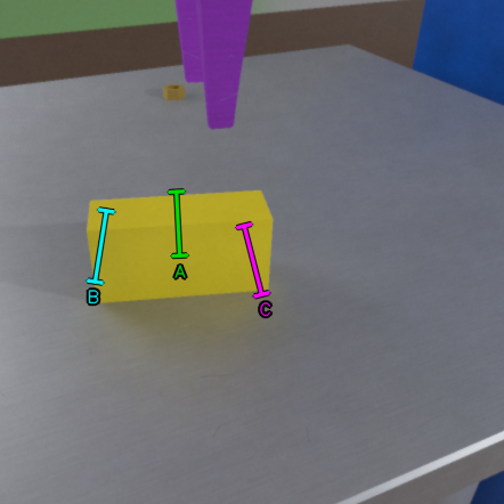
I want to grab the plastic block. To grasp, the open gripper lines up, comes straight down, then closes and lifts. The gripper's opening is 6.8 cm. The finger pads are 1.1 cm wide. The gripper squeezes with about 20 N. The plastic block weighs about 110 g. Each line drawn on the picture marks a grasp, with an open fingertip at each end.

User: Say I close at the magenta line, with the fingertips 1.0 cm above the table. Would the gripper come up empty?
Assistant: No
